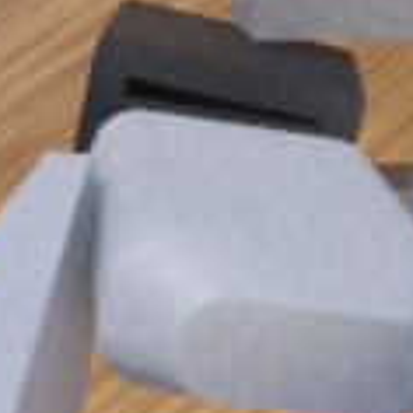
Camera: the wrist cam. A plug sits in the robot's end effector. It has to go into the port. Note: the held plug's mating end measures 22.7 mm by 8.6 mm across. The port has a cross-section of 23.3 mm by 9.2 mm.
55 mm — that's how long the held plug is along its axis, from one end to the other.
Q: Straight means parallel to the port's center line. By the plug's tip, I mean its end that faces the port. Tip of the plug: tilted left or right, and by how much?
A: Left by 9.4°
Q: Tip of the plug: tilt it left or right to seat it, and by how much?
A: Right by 9.4°
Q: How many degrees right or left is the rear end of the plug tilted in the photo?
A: 9.4° right.
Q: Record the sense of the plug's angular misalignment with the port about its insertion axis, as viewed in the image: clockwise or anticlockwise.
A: anticlockwise
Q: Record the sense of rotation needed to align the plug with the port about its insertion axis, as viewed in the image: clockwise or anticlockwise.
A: clockwise
